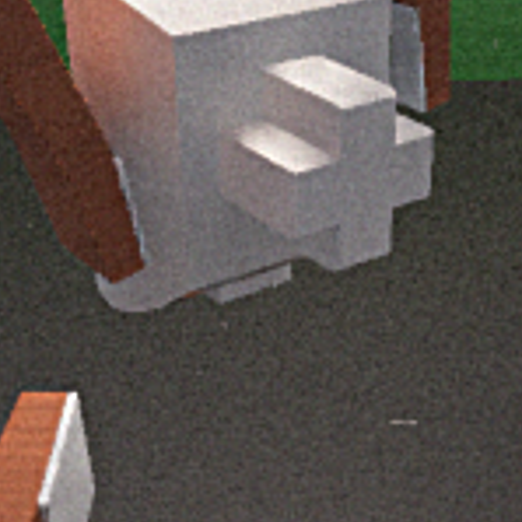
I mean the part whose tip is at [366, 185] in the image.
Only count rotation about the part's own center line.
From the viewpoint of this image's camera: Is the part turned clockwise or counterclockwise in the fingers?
Clockwise
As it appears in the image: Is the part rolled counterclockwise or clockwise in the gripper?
Clockwise
